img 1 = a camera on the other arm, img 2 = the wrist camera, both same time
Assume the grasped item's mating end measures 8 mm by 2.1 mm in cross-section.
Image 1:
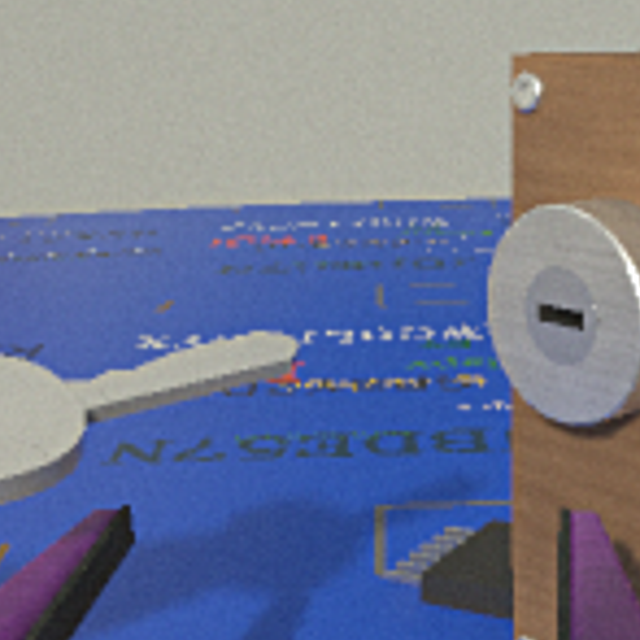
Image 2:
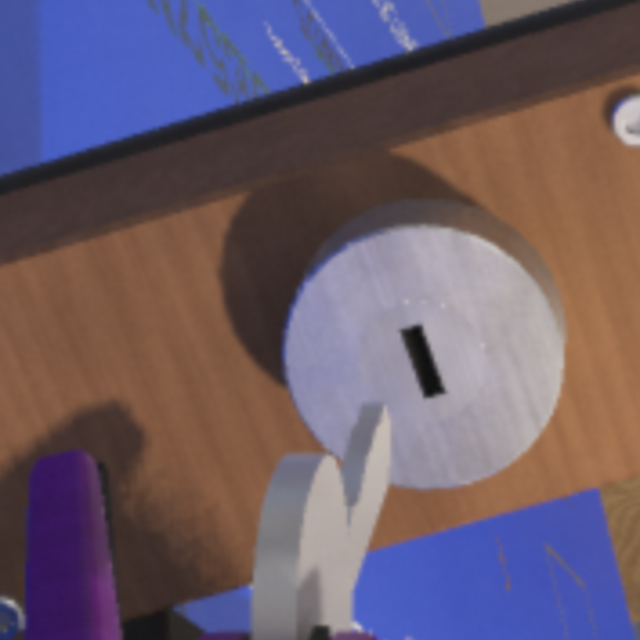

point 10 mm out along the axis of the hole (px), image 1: [507, 328]
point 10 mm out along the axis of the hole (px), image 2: [415, 393]
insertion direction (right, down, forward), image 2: [-0.02, -0.41, 0.91]
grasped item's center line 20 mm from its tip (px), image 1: [149, 380]
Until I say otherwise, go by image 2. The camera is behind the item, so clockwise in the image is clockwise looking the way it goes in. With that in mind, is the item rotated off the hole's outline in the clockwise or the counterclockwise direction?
It's rotated off in the clockwise direction.
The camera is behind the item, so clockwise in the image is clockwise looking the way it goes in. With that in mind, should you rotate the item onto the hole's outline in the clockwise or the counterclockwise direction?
Rotate it in the counterclockwise direction.
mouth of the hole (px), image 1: [560, 316]
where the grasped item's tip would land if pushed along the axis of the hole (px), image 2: [413, 298]
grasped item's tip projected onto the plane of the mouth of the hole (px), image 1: [524, 298]
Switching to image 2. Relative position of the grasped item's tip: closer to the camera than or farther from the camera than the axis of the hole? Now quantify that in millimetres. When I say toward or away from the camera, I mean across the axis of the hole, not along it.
6.8 mm closer
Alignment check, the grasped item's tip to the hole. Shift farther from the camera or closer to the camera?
farther
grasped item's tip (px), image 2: [379, 431]
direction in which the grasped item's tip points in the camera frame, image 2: [0.01, -0.39, 0.92]
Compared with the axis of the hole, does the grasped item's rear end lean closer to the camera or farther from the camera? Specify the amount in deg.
1 degree closer
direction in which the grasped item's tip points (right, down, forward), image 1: [0.72, -0.24, 0.66]
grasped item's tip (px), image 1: [293, 346]
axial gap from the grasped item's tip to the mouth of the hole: 39.5 mm
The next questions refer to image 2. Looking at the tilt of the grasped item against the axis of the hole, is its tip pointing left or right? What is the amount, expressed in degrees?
2 degrees right
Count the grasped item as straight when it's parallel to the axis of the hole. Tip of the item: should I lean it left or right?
Left.
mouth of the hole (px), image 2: [422, 361]
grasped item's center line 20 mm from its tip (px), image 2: [349, 514]
